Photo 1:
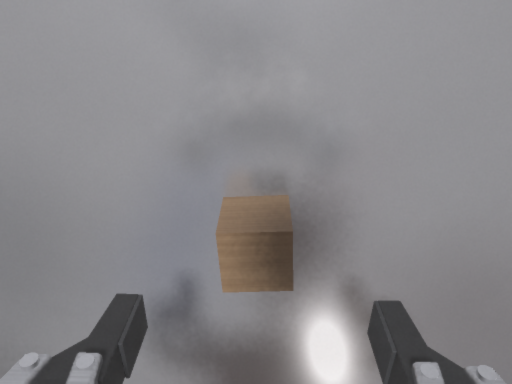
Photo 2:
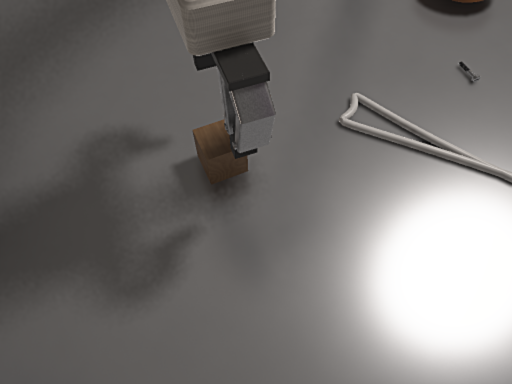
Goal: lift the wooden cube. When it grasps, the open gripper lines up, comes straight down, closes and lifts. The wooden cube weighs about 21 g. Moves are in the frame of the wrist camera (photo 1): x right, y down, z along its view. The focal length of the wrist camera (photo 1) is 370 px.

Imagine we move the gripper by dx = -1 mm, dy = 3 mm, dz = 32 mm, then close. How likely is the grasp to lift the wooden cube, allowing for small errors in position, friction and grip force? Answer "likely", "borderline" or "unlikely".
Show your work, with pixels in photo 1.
Open fingertips: (165, 295) and (345, 300)
Their height above the table: 41 mm
Way in: clear.
Between the pads: nothing. They close 8 mm short of it.
Answer: unlikely

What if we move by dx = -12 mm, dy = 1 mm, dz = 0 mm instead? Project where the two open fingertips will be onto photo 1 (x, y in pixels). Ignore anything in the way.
(111, 314) and (335, 320)

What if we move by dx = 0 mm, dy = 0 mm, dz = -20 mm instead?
(125, 332) and (391, 339)

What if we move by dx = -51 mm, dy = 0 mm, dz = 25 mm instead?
(40, 291) and (227, 296)

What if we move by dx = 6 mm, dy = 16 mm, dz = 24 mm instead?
(177, 332) and (367, 337)

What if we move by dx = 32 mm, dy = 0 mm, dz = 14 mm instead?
(239, 299) and (442, 304)

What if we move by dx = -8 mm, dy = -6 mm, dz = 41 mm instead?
(154, 269) and (324, 273)

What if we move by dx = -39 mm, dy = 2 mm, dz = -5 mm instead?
(25, 321) and (258, 327)
